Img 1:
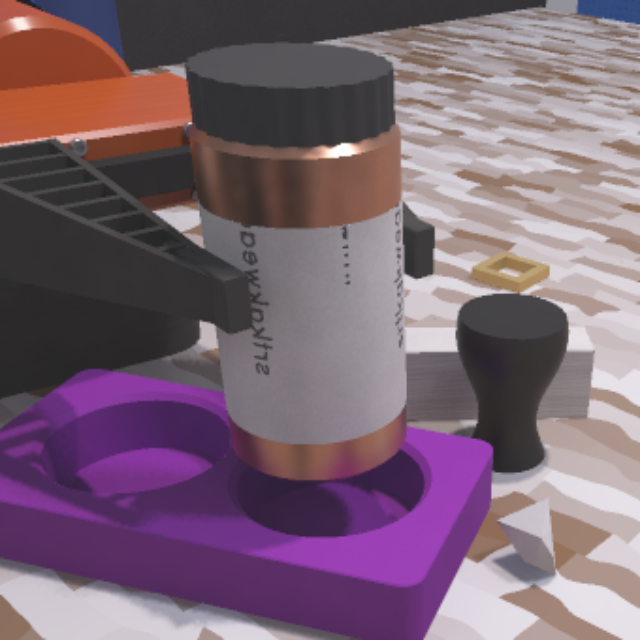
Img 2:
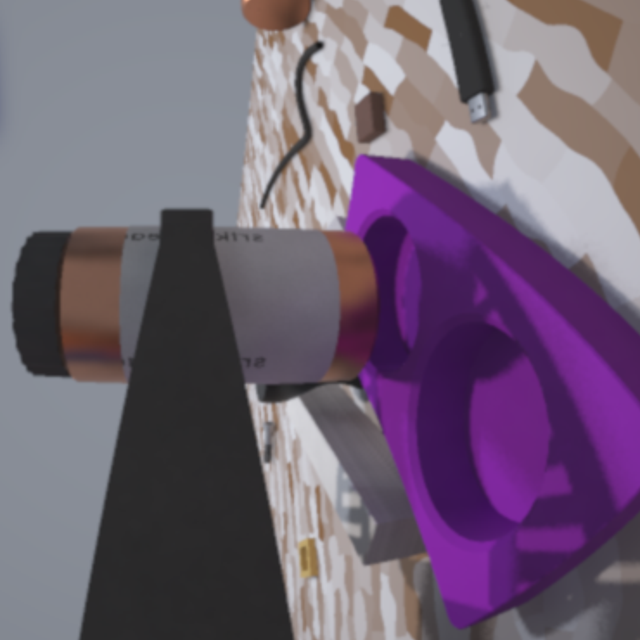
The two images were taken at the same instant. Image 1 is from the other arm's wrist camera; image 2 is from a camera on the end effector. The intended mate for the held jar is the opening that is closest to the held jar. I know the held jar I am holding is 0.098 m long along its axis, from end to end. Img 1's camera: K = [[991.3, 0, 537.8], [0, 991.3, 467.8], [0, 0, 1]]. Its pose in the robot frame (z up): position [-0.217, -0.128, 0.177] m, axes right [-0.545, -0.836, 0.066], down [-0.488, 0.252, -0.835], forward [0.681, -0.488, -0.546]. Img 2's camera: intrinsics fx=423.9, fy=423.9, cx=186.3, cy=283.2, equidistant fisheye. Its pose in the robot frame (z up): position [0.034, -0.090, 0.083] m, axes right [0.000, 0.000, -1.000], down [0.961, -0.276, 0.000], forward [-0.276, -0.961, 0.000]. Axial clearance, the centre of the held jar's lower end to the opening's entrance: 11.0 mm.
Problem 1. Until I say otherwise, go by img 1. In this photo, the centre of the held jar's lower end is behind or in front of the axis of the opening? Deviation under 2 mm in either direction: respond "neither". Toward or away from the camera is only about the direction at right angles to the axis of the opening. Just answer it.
behind

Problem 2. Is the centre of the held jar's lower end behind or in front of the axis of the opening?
behind
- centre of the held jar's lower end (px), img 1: x=321, y=437
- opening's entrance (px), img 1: x=331, y=477
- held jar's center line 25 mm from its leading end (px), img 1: x=314, y=356
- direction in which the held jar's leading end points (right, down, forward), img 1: [-0.05, 0.83, 0.56]
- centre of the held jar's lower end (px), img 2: x=350, y=305
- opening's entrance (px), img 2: x=378, y=294
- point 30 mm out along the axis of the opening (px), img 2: x=291, y=294
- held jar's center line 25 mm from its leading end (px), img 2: x=274, y=305
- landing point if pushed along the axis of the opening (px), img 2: x=380, y=305
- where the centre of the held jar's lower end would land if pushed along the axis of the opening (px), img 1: x=323, y=470
